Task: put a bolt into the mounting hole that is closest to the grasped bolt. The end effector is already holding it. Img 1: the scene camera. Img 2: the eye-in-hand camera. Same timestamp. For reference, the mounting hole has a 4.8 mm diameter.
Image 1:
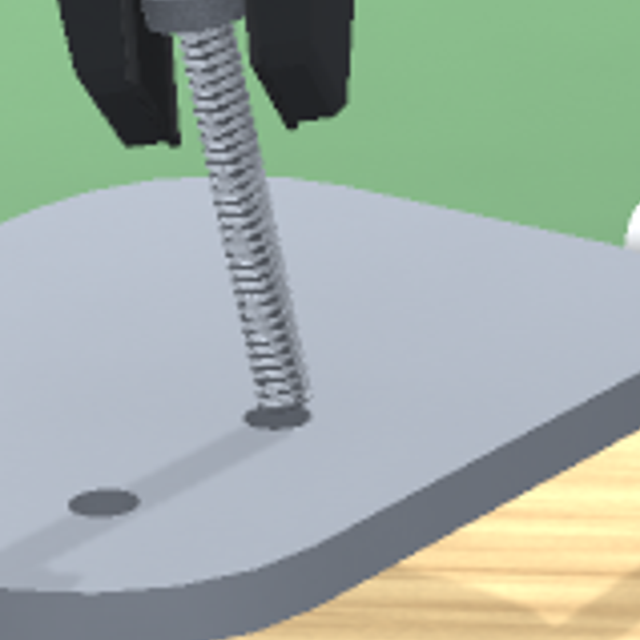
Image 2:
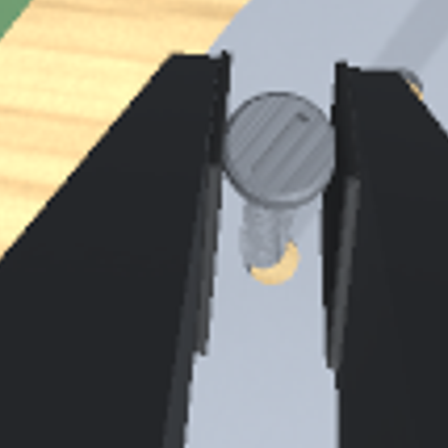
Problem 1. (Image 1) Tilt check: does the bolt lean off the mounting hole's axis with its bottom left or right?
right

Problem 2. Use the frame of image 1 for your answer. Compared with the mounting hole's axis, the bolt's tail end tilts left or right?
left

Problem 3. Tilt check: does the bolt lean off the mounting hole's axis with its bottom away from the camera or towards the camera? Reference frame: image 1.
away

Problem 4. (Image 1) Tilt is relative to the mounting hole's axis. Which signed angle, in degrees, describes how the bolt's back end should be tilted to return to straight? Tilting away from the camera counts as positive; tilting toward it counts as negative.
+3°
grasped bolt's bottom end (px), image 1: (285, 400)
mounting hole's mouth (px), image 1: (277, 416)
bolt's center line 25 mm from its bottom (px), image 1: (214, 67)
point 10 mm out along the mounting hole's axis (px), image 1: (272, 280)
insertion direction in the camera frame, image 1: [0.02, 0.95, 0.30]
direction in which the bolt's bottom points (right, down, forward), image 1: [0.17, 0.92, 0.36]
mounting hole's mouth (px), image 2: (271, 257)
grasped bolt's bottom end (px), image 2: (262, 247)
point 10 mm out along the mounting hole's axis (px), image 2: (257, 238)
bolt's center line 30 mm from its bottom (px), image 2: (278, 152)
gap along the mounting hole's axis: 1 mm
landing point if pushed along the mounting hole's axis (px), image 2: (264, 250)
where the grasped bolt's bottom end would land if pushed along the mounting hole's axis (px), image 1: (286, 419)

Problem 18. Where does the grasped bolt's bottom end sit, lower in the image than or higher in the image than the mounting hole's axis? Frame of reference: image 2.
higher

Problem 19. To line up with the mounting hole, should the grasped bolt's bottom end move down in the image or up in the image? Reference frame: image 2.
down

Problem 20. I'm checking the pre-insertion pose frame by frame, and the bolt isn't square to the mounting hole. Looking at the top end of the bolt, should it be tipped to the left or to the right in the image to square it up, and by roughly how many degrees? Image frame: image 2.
To the left, about 9°

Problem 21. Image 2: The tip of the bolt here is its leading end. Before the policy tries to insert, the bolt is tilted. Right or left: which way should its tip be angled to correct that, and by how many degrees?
Right, 9 degrees
